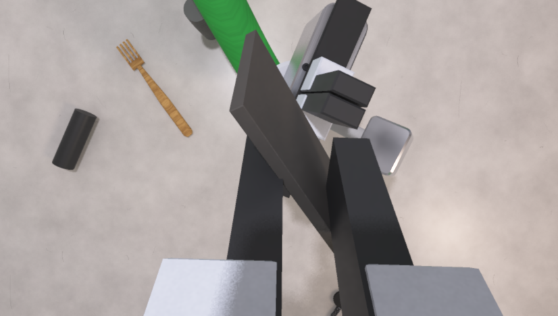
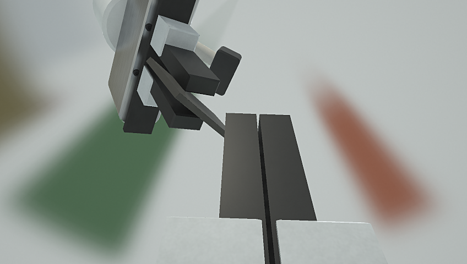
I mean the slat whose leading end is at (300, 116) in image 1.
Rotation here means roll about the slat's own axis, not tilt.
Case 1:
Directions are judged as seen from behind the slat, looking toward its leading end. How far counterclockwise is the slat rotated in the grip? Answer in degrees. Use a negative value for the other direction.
29

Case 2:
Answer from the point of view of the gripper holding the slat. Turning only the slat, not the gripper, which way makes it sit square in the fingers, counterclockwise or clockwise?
clockwise
